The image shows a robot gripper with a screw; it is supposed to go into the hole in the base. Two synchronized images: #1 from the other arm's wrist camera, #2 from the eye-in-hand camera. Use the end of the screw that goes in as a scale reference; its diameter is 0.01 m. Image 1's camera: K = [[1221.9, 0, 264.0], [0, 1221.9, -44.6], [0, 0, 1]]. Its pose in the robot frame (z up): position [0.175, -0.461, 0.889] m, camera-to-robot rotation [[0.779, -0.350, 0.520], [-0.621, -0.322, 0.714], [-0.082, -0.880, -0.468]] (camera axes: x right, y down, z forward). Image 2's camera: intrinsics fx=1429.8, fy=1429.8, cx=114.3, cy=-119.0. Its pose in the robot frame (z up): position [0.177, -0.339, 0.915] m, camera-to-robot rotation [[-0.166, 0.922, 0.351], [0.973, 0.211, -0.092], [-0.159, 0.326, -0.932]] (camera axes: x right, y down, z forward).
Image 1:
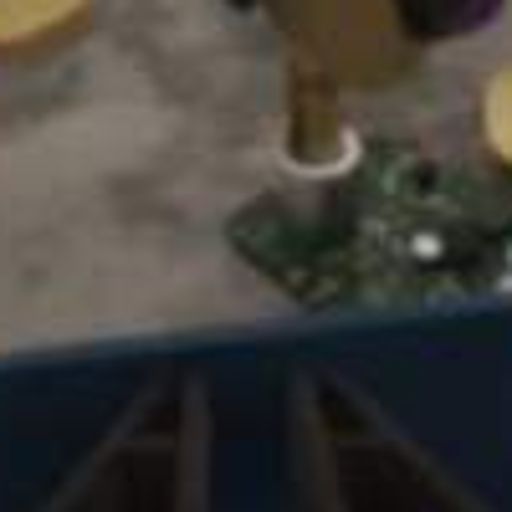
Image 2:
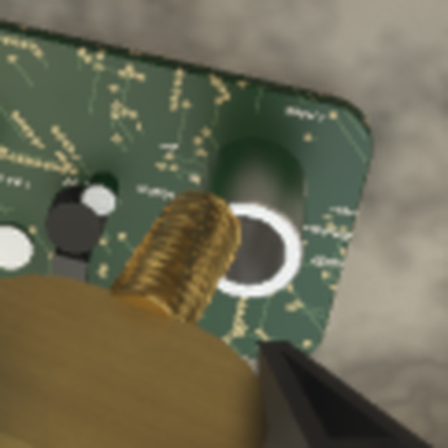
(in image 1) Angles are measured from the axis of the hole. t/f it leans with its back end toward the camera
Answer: true

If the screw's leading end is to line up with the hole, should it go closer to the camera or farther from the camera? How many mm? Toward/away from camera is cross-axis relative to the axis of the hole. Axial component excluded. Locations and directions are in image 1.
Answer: Farther, 8.7 mm

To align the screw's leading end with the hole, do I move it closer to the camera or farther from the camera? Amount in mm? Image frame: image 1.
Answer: Farther, 8.7 mm

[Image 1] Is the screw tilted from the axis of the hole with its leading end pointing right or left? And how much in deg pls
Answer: Left, 10 degrees

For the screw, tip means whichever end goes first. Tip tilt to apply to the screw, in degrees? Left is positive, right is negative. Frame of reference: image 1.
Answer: -10°
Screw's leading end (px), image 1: x=309, y=149
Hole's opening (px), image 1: x=318, y=149
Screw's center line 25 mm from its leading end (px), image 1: x=328, y=29
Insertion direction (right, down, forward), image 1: [0.08, 0.88, 0.47]
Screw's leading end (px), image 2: x=203, y=225
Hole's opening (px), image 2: x=245, y=250
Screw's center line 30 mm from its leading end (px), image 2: x=105, y=382
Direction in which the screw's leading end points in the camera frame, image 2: [0.38, -0.31, 0.87]
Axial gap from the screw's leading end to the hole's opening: 6.8 mm
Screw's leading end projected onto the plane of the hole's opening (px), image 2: x=208, y=195
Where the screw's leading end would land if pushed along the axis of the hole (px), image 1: x=311, y=182

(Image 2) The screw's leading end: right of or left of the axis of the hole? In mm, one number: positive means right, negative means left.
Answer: -5.5
